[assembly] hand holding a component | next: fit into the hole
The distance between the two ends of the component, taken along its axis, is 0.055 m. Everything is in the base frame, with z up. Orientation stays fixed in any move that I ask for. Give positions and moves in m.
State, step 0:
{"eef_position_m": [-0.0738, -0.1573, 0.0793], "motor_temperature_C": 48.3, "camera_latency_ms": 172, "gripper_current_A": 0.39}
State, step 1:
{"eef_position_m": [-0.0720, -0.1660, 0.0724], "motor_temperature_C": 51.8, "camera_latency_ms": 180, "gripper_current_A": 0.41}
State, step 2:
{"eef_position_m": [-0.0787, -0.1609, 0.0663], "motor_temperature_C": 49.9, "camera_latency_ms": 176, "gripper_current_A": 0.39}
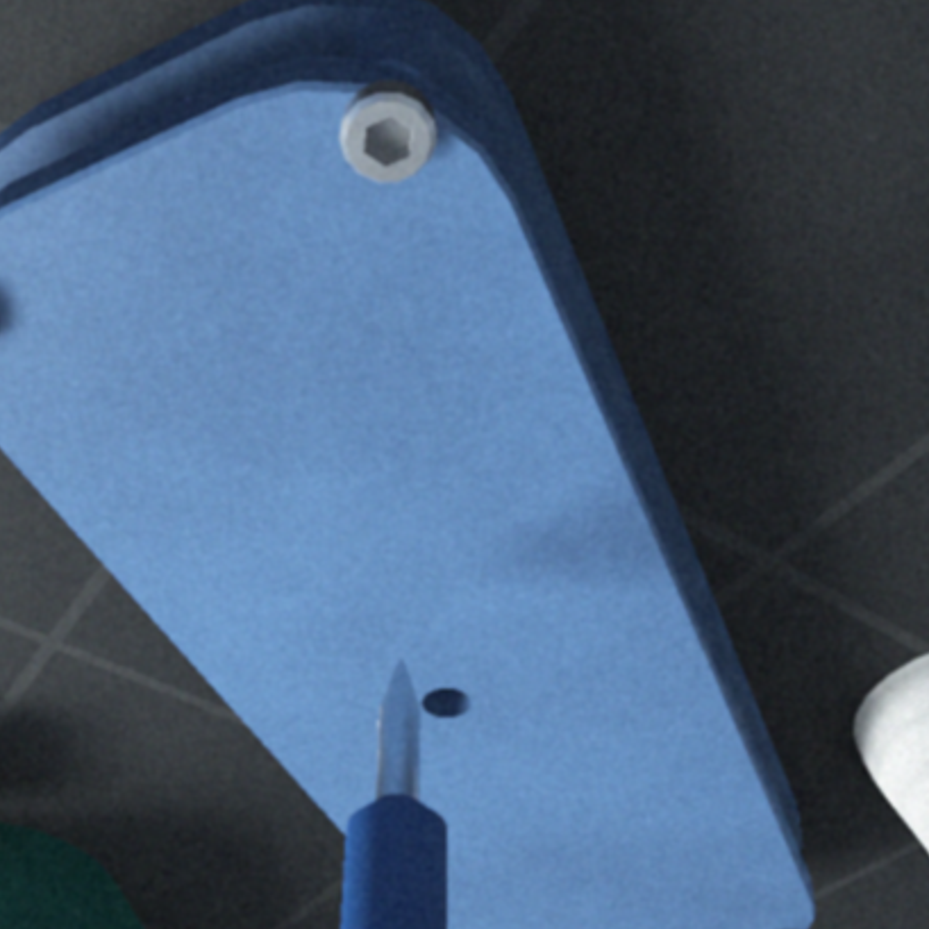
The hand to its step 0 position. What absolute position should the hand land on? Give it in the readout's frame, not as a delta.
[-0.0738, -0.1573, 0.0793]
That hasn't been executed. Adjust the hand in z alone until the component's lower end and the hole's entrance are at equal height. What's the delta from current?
[0.0000, 0.0000, -0.0086]
